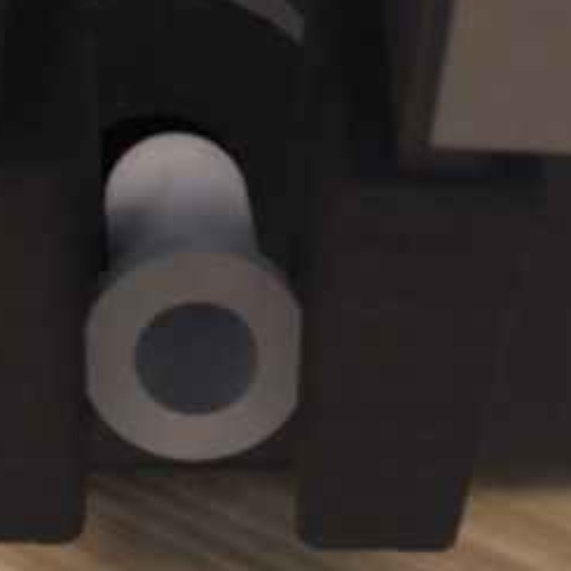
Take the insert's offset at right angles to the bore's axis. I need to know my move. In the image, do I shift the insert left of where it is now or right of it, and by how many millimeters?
Left of it, 1.1 mm
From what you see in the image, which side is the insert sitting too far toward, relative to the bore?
The right
